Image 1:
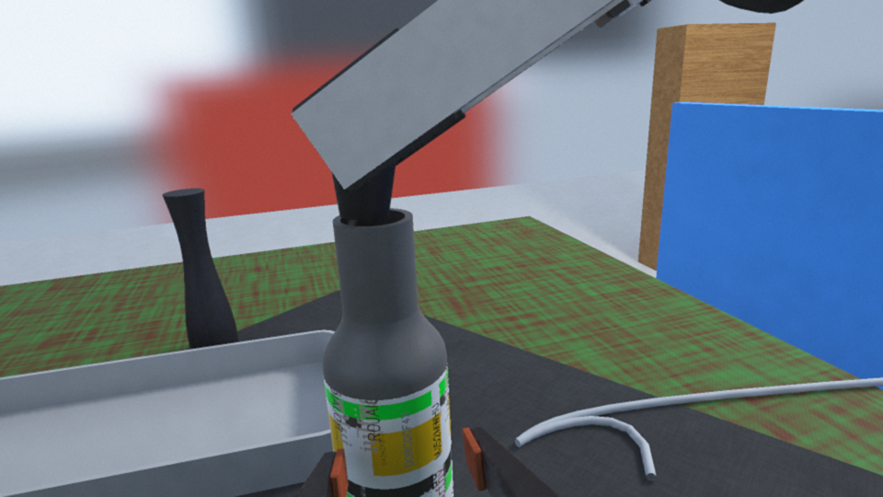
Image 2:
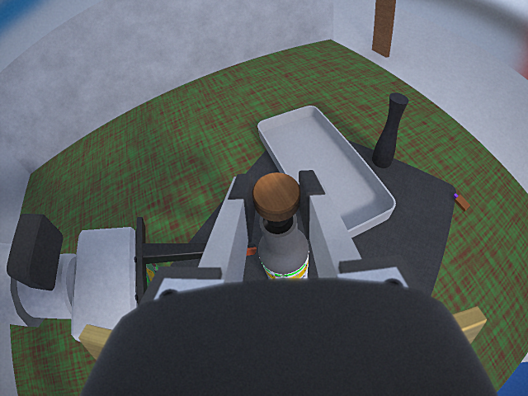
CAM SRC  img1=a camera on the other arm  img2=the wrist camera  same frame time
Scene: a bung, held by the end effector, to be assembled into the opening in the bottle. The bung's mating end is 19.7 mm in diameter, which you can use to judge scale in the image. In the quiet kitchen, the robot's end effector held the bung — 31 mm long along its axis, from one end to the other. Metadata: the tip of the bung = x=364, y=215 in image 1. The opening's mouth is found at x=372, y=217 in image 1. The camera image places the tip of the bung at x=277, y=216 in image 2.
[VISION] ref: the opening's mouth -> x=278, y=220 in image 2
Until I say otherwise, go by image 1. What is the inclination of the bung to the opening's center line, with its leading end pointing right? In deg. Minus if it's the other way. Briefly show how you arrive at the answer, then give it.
Leading end at x=364, y=215
10 mm back along its center line: x=363, y=183
If it were straight, that would be at x=361, y=183
The difference has a component of 2.2 px right
At about 3.27 px/mm, that's 2.2 / 3.27 = 0.7 mm
Its back end leans asin(0.7 / 10) = 4° that way, so its leading end points left
Answer: -4
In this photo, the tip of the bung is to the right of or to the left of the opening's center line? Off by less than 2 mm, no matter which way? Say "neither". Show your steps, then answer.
Leading end at x=364, y=215, opening at x=372, y=217
Gap along the axis ≈ 0.8 mm
Pushed straight in, it lands at x=364, y=217
Its miss has a component of 8.1 px left
Scale that way ≈ 3.21 px/mm
Offset = 8.1 / 3.21 = 2.5 mm
Answer: Left
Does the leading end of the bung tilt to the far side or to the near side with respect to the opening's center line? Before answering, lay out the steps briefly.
If it were straight, the bung would be seen about 76° from end-on
It's seen about 79° from end-on
Its back end leans 79 - 76 = 3° to the far side, so its leading end points to the near side
Answer: Near side
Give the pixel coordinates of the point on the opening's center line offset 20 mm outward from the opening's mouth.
x=367, y=153
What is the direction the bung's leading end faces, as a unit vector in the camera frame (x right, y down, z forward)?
[-0.01, 0.97, 0.26]
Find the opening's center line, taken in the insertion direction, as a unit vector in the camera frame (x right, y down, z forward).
[0.04, 0.95, 0.31]
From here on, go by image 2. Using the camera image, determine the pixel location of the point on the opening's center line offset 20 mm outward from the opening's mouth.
x=275, y=204
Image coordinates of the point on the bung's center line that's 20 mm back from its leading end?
x=276, y=201
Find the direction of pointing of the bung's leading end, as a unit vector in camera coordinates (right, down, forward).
[0.06, 0.51, 0.86]
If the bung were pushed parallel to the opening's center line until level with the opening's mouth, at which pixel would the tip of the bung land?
x=277, y=217
